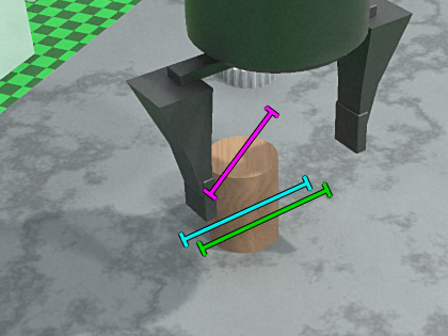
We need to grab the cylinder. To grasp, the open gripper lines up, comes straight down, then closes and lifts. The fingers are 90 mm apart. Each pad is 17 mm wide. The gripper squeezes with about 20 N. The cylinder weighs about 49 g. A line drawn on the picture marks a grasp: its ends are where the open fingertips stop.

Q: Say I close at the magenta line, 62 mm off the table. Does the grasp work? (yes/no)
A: no
